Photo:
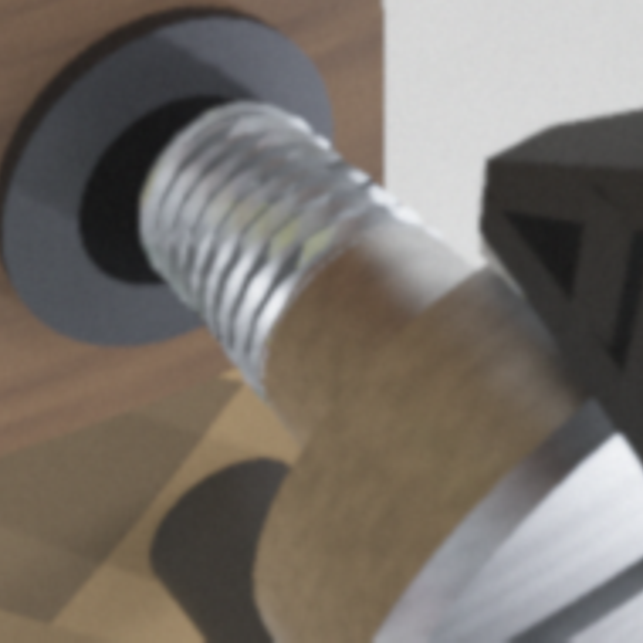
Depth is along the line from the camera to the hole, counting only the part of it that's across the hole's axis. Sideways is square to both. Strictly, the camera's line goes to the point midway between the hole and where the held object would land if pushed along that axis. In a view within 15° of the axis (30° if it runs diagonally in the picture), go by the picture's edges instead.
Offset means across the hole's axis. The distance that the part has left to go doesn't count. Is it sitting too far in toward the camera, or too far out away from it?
Too far out away from it
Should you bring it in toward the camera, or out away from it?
In toward the camera
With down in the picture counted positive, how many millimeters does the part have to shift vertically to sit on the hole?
2.9 mm
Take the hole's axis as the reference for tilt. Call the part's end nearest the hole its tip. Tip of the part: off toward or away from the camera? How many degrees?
Away, 1.7°
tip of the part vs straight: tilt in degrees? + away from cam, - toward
+1.7°
